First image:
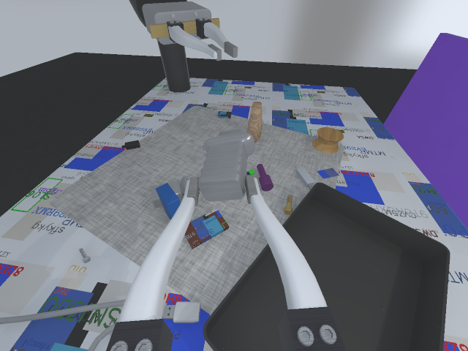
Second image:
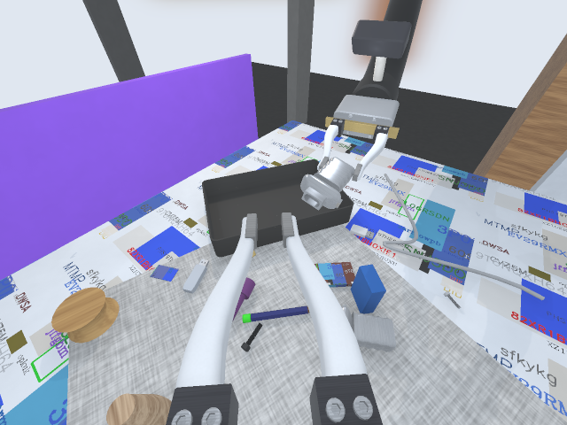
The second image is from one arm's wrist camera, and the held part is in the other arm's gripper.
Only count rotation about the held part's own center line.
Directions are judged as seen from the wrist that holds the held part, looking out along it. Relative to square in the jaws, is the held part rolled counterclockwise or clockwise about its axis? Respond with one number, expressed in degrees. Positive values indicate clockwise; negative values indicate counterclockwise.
-15
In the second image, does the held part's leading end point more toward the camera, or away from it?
toward
